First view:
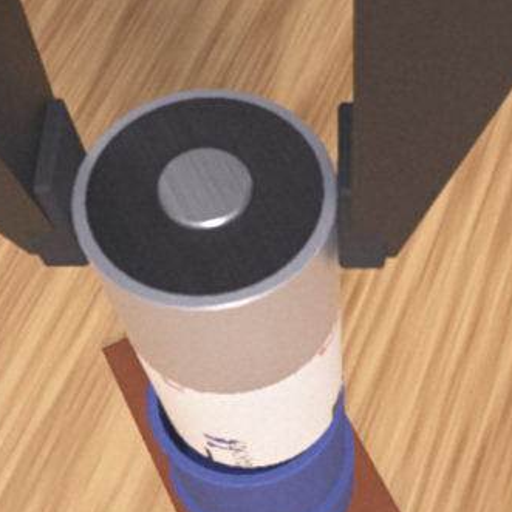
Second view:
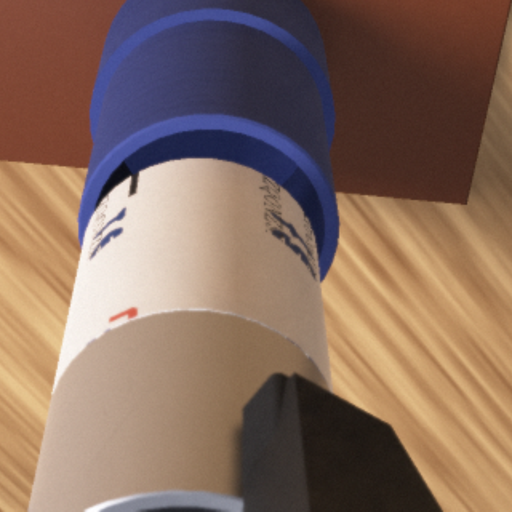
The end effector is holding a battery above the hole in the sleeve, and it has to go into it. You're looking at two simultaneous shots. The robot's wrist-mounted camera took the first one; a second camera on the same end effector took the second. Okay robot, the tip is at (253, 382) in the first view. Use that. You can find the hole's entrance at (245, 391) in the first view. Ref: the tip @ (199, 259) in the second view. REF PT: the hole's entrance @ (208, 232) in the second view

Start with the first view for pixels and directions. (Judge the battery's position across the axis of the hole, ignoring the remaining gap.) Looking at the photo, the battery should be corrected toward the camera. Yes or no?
No
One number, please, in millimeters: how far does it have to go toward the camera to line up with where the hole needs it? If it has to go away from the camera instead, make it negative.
-0.6 mm
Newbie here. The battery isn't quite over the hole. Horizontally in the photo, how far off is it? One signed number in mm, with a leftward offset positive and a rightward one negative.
-1.9 mm
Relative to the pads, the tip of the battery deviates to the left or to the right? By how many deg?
0°
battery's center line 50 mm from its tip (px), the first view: (217, 238)
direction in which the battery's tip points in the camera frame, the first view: [-0.02, 0.39, 0.92]
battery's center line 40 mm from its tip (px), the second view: (190, 465)
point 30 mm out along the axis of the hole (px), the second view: (204, 367)
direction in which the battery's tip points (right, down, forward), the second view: [-0.01, -0.41, 0.91]
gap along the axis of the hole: 4.5 mm
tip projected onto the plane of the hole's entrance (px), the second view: (200, 241)
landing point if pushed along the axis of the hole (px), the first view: (256, 391)
